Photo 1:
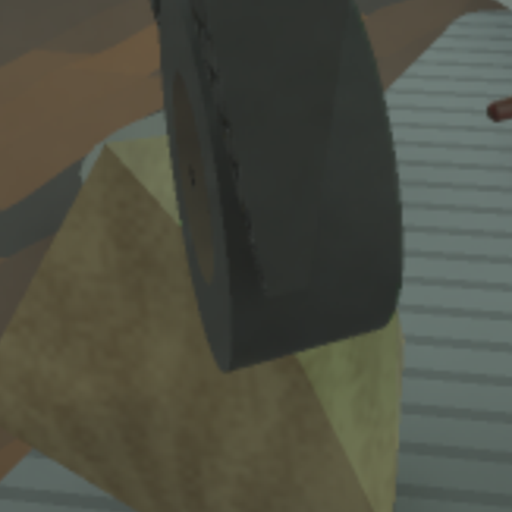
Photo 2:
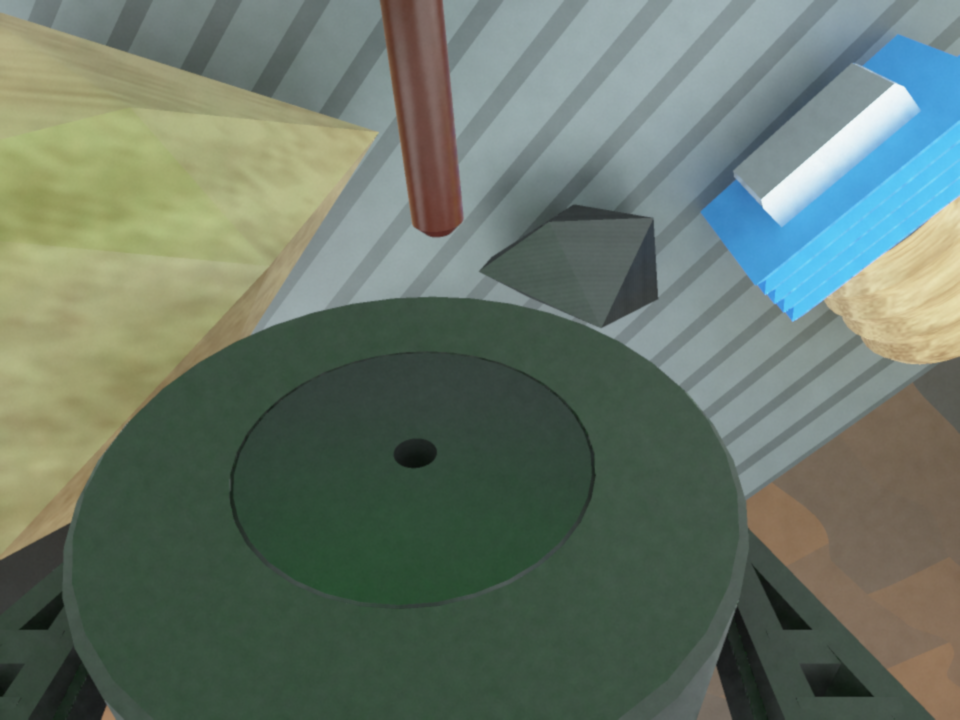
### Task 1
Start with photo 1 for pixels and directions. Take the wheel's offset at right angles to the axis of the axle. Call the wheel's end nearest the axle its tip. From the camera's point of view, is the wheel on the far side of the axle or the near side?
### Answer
The far side

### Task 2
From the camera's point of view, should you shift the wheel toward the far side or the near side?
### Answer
The near side

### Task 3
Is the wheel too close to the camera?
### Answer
No.

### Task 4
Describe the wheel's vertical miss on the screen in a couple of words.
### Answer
Too far up

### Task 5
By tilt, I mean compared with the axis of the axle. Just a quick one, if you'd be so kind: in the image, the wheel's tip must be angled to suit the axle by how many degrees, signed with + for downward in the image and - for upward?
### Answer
-3°

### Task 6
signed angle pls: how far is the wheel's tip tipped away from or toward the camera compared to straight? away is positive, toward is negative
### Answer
-4°
